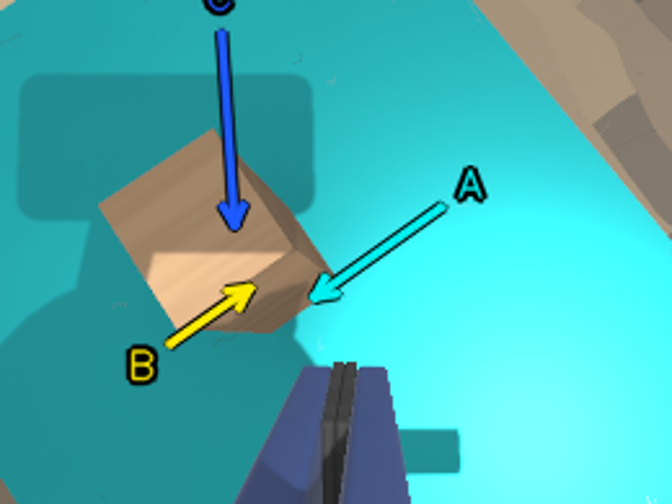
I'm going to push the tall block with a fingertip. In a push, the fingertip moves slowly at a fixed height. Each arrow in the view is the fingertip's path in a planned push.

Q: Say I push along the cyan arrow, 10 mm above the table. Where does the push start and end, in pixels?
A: From [442, 206] to [314, 297]

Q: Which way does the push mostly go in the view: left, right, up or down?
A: left

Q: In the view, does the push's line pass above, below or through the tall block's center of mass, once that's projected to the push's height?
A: Below it

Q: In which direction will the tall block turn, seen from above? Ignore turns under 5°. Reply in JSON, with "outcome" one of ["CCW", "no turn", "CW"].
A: {"outcome": "CW"}
